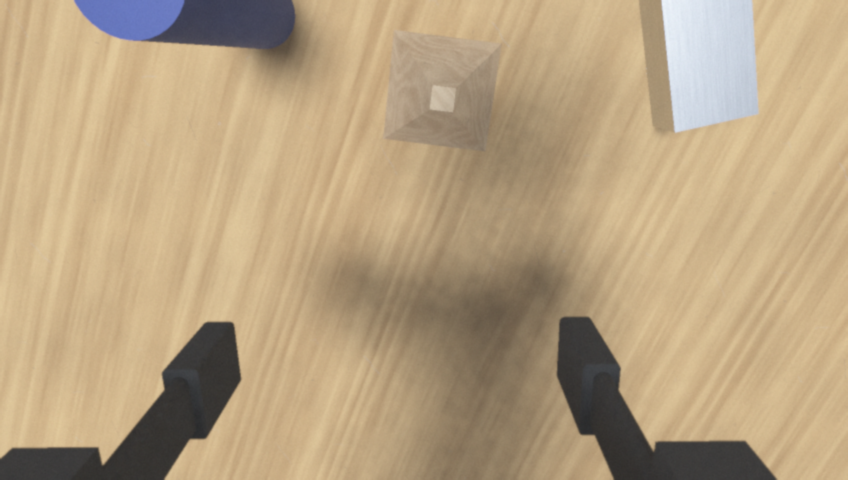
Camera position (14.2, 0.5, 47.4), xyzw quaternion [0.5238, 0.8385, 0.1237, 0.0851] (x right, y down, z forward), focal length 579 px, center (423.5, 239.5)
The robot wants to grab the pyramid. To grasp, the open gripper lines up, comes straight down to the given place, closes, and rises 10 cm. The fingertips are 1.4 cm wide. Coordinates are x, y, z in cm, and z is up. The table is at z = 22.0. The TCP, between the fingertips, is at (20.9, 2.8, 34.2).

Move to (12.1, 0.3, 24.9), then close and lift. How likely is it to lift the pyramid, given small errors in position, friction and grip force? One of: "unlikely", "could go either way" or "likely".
unlikely

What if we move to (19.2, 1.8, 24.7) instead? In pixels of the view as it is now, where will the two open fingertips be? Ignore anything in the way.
(305, 195) and (507, 191)

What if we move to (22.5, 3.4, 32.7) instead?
(256, 378) and (536, 375)
